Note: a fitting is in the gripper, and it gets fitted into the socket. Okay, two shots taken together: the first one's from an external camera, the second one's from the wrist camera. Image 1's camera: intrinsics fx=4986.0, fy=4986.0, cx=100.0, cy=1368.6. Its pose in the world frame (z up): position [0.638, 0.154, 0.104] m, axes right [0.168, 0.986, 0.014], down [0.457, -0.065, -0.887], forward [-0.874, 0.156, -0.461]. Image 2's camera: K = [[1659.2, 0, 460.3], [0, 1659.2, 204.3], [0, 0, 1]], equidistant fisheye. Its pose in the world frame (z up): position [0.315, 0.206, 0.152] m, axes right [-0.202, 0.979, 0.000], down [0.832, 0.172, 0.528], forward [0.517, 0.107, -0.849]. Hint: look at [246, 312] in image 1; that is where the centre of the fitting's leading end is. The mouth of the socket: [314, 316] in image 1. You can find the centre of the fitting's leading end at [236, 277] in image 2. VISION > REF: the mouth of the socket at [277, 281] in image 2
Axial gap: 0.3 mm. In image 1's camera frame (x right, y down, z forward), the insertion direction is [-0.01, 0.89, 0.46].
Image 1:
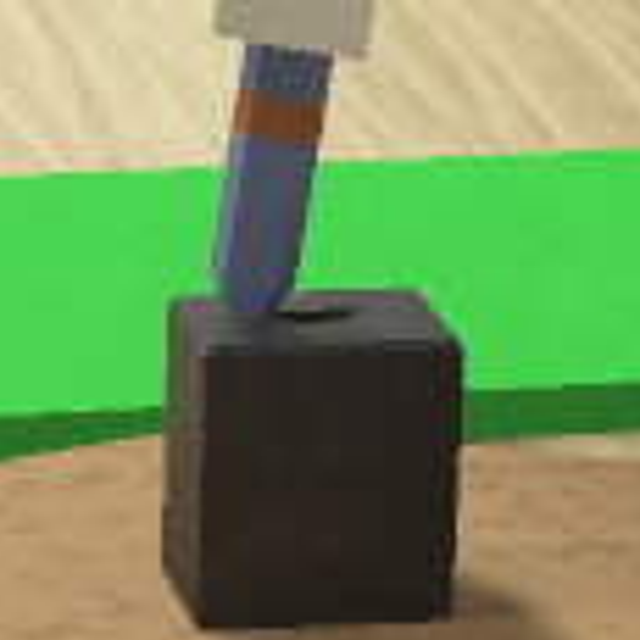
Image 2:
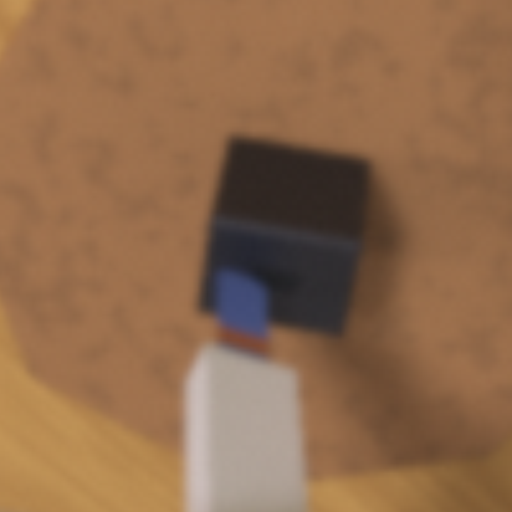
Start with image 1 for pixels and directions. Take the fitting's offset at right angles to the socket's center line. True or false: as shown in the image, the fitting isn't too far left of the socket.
False
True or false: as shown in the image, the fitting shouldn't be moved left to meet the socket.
True
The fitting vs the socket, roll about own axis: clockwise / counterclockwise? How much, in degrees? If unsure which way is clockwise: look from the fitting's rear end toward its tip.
Hard to tell from this view: somewhere between 31° clockwise and 3° clockwise. I'd look again from closer, or from another side.
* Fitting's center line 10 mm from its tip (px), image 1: [278, 113]
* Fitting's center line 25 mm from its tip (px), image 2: [245, 474]
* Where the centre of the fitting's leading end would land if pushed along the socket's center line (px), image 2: [236, 275]
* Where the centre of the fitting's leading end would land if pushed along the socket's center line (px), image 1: [246, 319]
